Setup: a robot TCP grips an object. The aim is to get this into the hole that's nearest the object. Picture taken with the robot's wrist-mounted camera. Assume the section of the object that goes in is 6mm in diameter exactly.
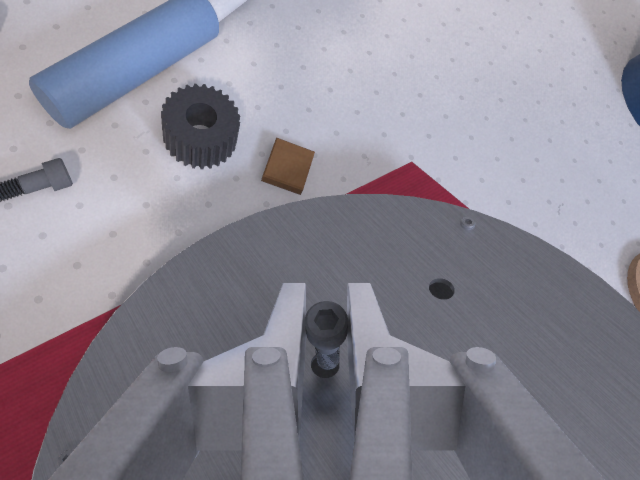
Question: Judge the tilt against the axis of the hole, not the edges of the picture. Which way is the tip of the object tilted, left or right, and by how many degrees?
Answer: Right, 2 degrees
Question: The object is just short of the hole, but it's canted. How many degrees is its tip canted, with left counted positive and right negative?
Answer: -2°
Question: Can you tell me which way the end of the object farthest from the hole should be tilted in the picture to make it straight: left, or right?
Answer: Right
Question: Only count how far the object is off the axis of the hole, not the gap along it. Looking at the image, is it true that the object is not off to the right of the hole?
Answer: No
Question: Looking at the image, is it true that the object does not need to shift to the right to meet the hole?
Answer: Yes
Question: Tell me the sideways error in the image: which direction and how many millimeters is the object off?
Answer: Right, 1 mm
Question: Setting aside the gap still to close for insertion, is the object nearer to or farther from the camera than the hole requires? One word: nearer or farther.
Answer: farther
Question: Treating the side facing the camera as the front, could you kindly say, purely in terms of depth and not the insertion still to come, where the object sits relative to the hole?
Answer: Behind it
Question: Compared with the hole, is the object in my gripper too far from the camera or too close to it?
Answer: It's too far from the camera.
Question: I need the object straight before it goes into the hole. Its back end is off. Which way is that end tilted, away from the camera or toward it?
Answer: Toward the camera.
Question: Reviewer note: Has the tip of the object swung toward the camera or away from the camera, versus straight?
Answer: The tip has swung 7° away from the camera.
